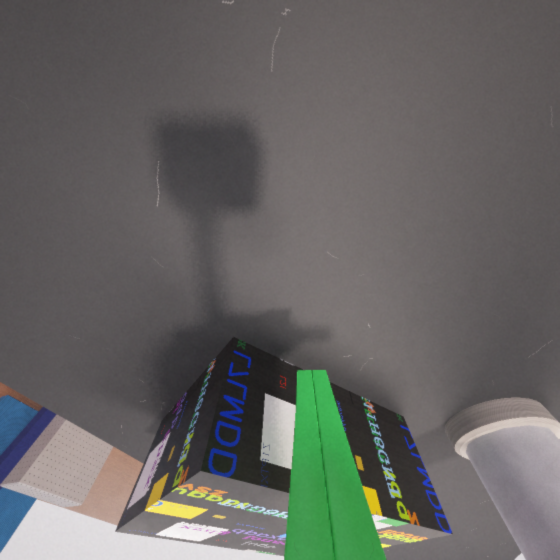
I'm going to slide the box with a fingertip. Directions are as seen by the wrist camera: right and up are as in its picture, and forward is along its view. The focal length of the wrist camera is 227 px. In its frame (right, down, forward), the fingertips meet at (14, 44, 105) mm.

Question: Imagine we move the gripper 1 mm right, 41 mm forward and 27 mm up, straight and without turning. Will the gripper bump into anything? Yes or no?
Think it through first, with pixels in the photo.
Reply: Path of the gripper's tip: (310, 375) to (303, 306)
Height above the table: 55 mm to 6 mm
Nothing is in the way.
Answer: No

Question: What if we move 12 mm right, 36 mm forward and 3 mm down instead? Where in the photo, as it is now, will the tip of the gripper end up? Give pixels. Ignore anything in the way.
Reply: (322, 355)

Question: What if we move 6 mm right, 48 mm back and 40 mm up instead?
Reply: (362, 298)
